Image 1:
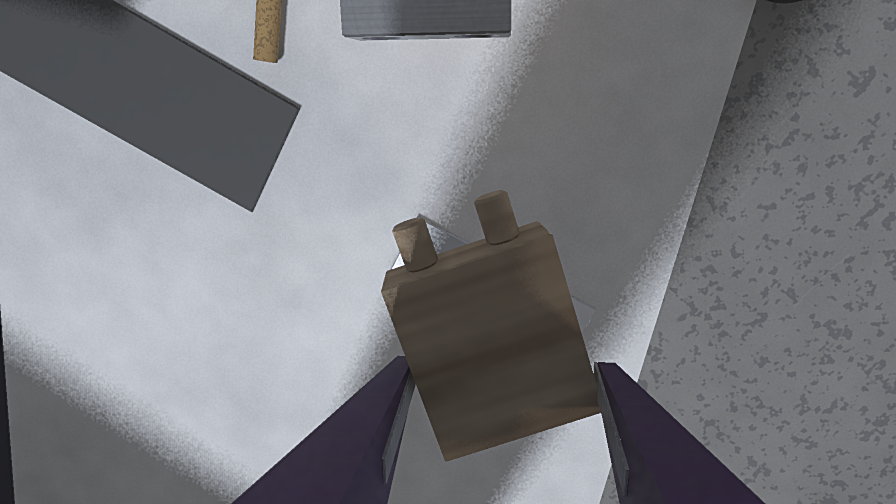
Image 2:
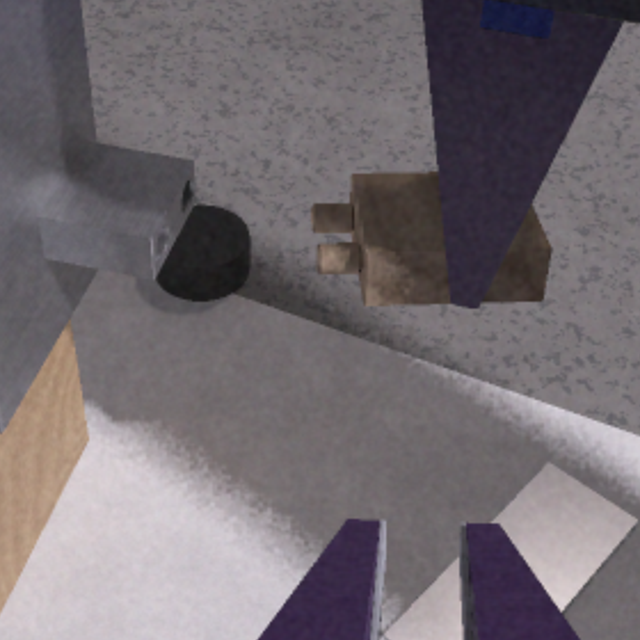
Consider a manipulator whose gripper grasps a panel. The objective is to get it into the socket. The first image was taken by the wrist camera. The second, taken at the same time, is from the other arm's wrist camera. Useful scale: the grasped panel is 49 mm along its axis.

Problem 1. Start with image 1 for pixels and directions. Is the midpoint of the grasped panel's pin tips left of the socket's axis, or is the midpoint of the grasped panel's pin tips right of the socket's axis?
Right

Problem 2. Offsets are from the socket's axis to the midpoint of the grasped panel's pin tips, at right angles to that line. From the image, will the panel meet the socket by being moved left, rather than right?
Yes

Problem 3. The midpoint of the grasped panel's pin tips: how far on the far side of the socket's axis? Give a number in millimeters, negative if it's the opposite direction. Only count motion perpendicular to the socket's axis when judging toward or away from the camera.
0.0

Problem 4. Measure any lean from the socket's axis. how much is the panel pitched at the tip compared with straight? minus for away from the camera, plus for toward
-3°

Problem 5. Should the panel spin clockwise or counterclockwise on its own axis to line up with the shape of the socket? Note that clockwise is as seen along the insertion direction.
Counterclockwise

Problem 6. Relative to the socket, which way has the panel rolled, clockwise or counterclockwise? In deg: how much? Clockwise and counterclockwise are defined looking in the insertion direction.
Clockwise, 8 deg

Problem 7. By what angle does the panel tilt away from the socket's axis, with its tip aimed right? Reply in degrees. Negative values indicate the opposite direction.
-17

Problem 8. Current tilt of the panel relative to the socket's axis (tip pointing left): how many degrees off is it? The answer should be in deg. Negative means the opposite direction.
17

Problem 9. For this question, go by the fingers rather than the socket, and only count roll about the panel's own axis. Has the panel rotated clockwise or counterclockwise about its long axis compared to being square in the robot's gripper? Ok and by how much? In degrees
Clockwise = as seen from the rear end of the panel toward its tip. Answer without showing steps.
Clockwise, 8 deg
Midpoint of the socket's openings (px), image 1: (430, 37)
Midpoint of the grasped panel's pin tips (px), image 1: (448, 208)
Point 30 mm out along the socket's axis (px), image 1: (433, 199)
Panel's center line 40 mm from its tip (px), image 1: (507, 383)
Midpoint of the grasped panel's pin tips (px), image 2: (314, 238)
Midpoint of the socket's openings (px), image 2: (175, 219)
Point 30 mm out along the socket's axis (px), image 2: (303, 243)
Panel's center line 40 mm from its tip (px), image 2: (490, 234)
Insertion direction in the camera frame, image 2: [-0.97, -0.19, 0.15]
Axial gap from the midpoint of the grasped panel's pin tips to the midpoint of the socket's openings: 31.9 mm
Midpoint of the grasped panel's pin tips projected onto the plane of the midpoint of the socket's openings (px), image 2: (179, 212)
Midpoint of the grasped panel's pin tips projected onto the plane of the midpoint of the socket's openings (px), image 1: (445, 37)
